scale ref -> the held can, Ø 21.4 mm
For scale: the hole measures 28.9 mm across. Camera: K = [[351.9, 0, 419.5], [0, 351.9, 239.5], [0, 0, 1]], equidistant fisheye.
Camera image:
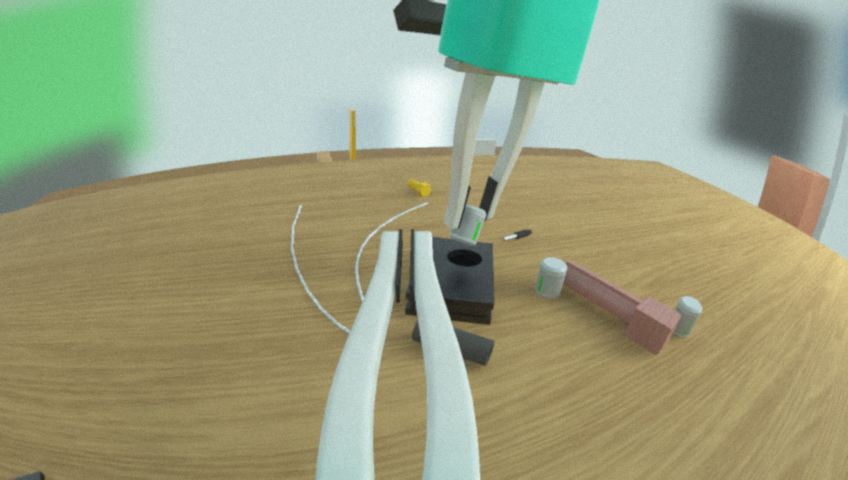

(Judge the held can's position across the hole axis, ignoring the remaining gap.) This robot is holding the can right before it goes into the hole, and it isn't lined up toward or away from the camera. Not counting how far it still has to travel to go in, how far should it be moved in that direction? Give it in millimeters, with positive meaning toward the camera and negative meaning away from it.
-8.0 mm

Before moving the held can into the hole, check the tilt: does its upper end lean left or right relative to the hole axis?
Right

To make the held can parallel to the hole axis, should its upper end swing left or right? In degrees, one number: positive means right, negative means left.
-14

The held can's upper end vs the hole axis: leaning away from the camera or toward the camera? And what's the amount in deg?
Away, 26°

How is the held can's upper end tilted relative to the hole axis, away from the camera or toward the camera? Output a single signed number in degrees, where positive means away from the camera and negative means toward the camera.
26

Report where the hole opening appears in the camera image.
[464, 257]

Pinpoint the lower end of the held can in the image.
[461, 242]

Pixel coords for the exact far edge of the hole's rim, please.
[465, 249]

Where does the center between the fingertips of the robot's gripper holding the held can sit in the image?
[468, 221]

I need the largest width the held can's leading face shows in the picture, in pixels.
23 px

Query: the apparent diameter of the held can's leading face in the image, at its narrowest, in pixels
0 px

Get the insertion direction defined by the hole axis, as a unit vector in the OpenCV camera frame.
[-0.04, 0.89, 0.45]

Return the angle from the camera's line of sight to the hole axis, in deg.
61°

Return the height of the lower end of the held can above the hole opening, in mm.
17.4 mm

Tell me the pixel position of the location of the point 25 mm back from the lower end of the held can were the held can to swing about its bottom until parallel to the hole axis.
[464, 211]

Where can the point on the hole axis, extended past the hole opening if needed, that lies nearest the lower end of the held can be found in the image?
[466, 238]

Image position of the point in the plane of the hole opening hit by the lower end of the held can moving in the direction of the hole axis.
[459, 261]
